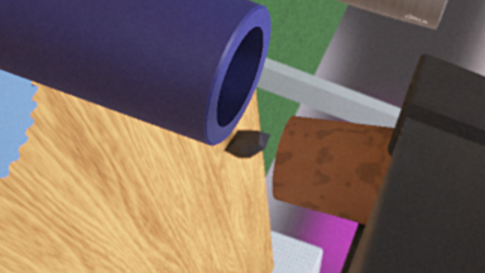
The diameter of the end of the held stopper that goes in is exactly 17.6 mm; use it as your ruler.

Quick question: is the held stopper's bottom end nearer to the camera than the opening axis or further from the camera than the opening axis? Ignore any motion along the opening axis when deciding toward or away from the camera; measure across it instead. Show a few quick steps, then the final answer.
Tip at (285, 157), opening at (241, 77)
Gap along the axis ≈ 12.5 mm
Pushed straight in, it lands at (211, 130)
Its miss has a component of 8.4 px nearer to the camera
Scale that way ≈ 1.7 px/mm
Offset = 8.4 / 1.7 = 4.9 mm
Final answer: nearer
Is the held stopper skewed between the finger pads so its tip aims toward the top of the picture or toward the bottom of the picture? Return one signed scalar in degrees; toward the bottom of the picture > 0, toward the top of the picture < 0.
9
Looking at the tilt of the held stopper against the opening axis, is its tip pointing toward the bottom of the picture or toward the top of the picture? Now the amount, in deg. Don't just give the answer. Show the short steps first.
Tip at (285, 157)
10 mm back along its center line: (346, 169)
If it were straight, that would be at (343, 178)
The difference has a component of 9.6 px toward the top of the picture
At about 6.13 px/mm, that's 9.6 / 6.13 = 1.6 mm
Its back end leans asin(1.6 / 10) = 9° that way, so its tip points toward the bottom of the picture
Final answer: 9° down
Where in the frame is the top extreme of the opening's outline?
(260, 27)
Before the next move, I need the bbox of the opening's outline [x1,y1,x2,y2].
[216, 26, 263, 127]
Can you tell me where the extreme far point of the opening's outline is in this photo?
(253, 84)
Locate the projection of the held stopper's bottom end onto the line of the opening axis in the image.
(311, 103)
